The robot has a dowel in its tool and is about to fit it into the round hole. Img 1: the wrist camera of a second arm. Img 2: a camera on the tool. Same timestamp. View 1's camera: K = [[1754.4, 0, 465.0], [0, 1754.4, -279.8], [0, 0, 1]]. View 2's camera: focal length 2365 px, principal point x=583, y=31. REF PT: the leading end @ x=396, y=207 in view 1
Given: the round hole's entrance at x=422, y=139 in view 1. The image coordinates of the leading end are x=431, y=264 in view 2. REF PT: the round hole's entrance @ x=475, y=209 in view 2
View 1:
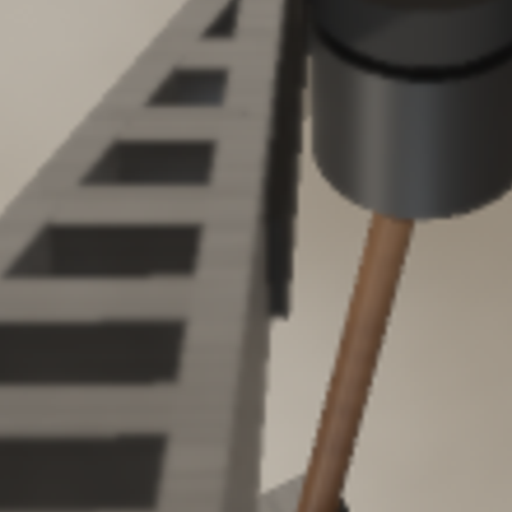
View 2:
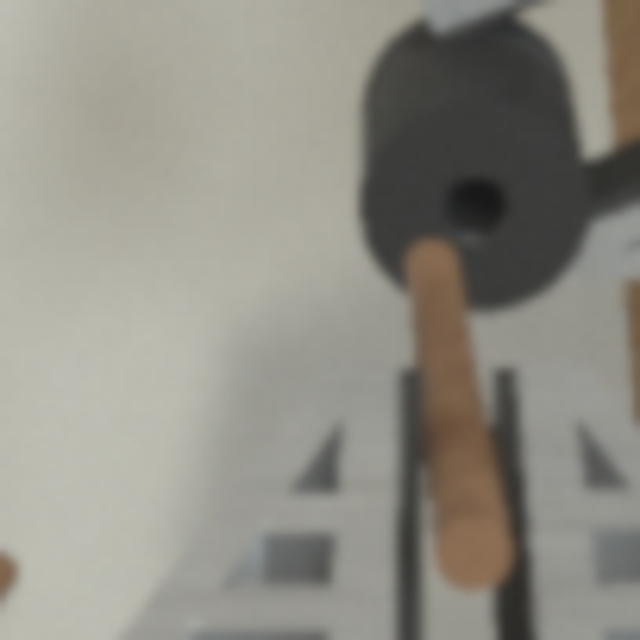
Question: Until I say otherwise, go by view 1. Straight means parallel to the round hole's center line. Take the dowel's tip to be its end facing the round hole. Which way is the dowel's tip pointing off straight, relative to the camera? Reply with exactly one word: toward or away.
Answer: away

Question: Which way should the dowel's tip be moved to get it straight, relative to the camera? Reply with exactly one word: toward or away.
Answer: toward

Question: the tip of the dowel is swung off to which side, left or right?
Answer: right

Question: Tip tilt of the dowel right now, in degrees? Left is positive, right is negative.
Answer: -12°

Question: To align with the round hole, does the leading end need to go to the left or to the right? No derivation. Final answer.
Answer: Right

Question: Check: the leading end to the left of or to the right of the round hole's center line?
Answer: Left

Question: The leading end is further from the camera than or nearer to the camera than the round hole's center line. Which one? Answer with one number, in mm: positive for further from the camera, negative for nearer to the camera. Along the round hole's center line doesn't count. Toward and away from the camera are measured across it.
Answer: +3

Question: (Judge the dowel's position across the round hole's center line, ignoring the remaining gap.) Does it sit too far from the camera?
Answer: Yes.
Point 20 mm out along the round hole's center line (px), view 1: x=419, y=300
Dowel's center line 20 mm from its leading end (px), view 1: x=353, y=372
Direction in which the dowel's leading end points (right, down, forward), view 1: [0.23, -0.91, -0.36]
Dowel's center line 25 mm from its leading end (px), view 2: x=443, y=347
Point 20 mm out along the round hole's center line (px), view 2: x=483, y=323
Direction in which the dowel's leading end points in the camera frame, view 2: [-0.10, -0.13, 0.99]
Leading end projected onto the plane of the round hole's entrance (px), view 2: x=430, y=203
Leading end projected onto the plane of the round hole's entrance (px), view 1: x=397, y=115

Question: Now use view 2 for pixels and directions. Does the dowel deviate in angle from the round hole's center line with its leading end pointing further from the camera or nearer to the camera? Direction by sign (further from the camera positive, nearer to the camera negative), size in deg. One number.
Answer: +14

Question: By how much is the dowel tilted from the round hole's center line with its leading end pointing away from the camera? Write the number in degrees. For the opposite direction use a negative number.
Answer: +14
